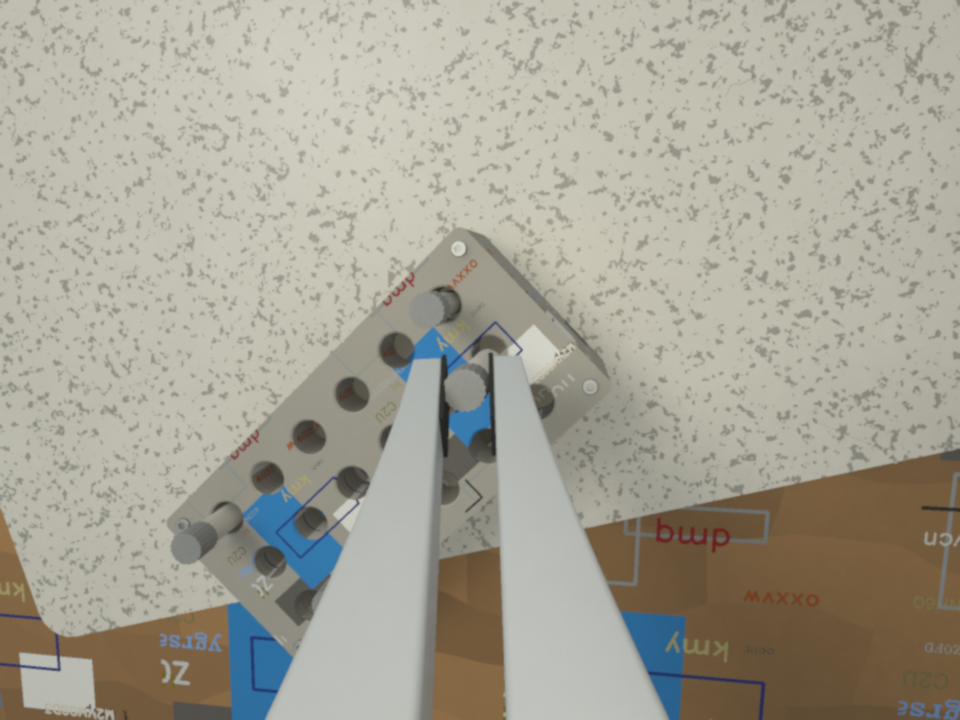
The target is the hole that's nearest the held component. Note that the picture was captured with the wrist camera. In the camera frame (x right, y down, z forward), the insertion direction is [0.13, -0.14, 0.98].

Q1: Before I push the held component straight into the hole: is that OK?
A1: Yes. It's lined up and straight, so slide it straight in.
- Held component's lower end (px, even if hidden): x=488, y=362
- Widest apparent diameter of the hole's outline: 37 px
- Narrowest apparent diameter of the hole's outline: 36 px
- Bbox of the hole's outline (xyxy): [471, 335, 507, 372]
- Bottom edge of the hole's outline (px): x=489, y=372
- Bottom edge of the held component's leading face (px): x=488, y=374
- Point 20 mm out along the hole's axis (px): x=481, y=363
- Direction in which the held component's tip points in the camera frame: [0.14, -0.14, 0.98]
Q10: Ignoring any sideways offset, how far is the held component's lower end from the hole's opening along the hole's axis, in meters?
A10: Can't tell exactly when looking along the axis: about 0.003 to 0.025 m. A side view would help.
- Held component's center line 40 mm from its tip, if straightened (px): x=468, y=386
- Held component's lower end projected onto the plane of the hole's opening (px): x=492, y=356
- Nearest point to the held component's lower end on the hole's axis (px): x=485, y=359
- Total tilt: 0.4 deg
